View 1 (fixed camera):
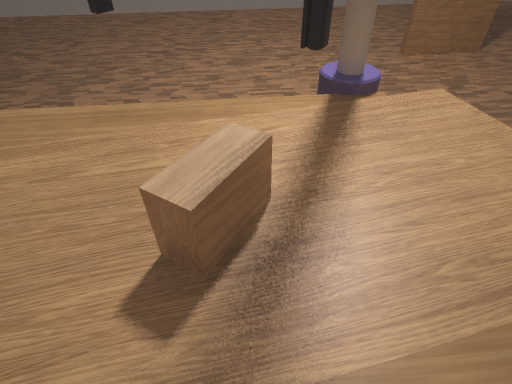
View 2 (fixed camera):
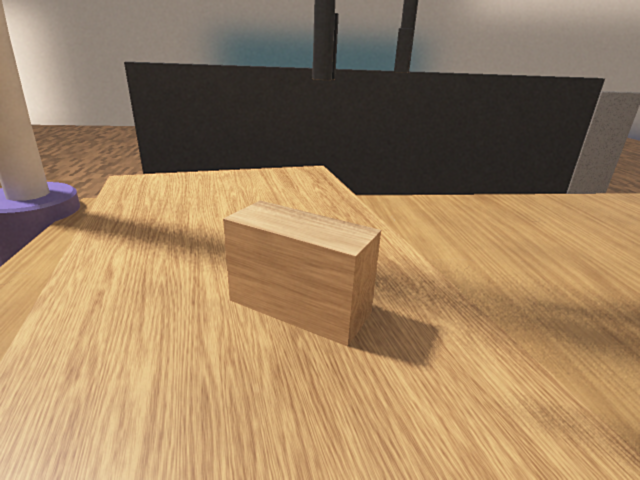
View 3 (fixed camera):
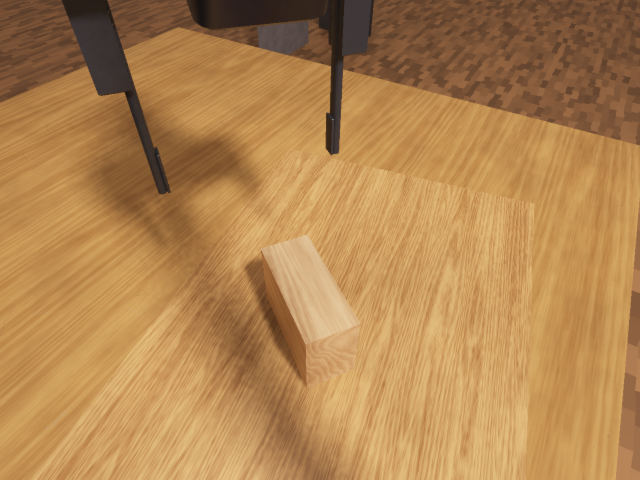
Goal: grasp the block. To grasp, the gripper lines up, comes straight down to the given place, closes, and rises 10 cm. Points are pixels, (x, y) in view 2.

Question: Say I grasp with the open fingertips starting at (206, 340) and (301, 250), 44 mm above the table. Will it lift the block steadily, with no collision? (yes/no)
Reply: no
